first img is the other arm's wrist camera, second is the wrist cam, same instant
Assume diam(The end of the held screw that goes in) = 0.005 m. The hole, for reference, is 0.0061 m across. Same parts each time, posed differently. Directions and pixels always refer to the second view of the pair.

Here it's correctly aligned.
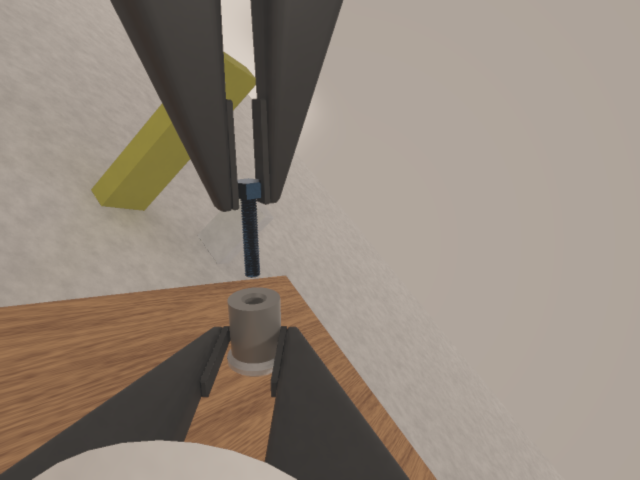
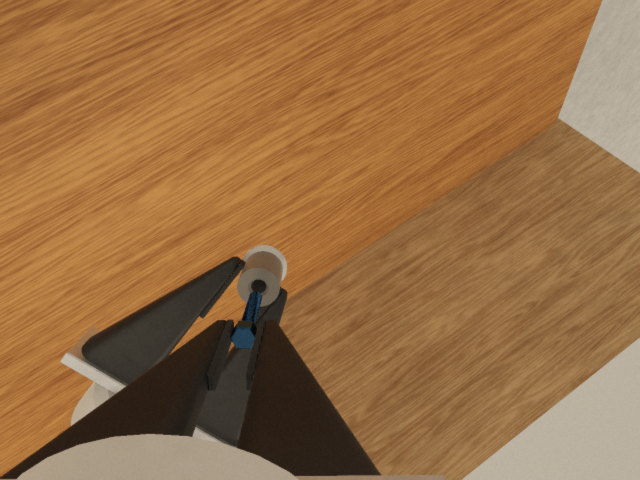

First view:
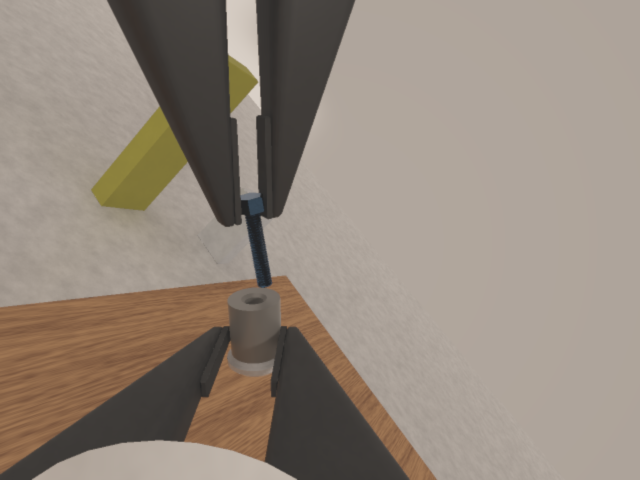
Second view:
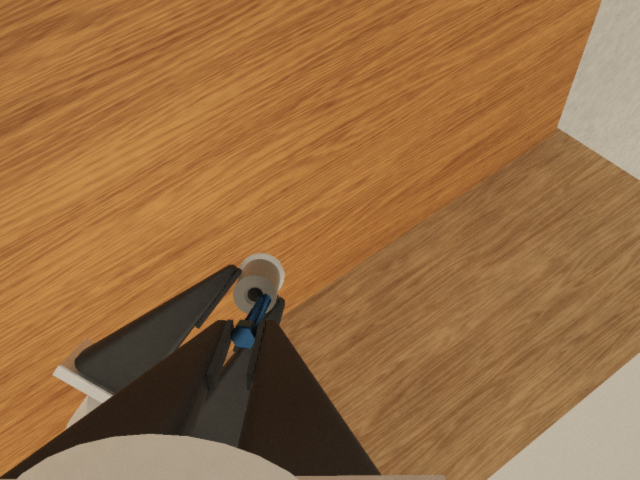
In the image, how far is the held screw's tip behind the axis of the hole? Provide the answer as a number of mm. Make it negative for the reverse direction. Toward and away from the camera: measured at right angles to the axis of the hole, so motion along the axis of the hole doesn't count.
-1.4
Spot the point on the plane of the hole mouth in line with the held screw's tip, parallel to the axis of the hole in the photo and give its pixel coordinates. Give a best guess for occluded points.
(266, 295)
